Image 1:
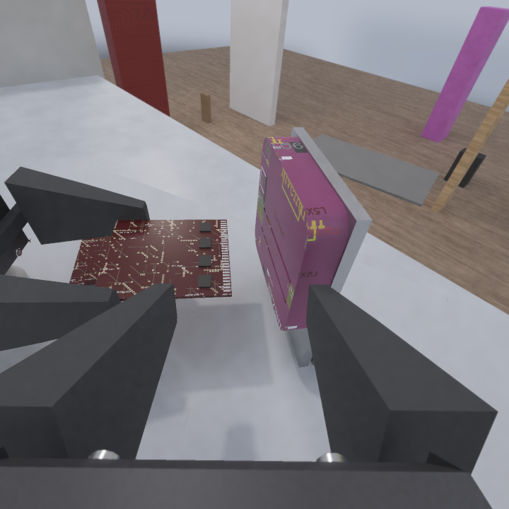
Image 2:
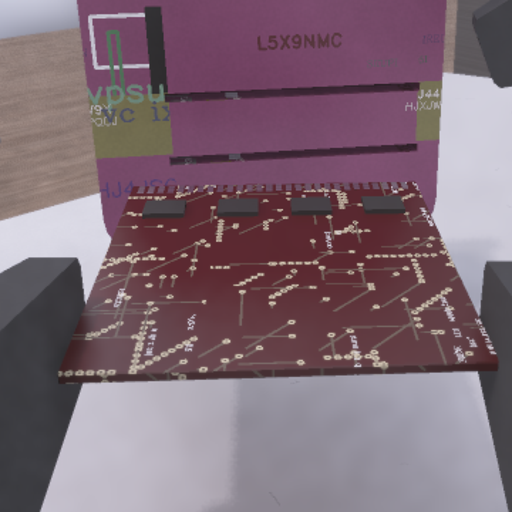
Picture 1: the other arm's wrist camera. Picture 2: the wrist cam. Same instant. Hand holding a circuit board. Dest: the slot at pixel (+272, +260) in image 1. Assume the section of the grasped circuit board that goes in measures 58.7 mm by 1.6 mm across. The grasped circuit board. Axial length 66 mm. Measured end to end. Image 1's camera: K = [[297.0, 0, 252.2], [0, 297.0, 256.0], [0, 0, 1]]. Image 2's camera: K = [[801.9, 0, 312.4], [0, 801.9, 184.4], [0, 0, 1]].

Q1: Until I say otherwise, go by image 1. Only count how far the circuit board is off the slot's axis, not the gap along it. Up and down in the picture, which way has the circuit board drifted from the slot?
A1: Up

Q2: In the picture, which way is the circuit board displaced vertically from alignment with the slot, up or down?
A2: Up

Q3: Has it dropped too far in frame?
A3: No

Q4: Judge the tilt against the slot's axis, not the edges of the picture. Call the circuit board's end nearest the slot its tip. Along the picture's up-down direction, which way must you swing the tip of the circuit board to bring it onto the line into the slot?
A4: Upward

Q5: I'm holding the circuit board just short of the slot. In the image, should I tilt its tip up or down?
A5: Up

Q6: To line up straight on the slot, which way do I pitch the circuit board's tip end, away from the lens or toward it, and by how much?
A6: Away from the lens, 3°

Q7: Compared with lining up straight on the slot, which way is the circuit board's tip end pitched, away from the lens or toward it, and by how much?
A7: Toward the lens, 3°

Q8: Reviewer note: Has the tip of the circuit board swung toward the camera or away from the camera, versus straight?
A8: The tip has swung 3° toward the camera.

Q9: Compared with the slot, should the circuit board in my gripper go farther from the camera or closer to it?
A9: It should go closer to the camera.

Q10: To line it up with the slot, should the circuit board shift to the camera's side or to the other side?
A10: the camera's side

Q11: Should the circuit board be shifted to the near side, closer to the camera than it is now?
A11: Yes
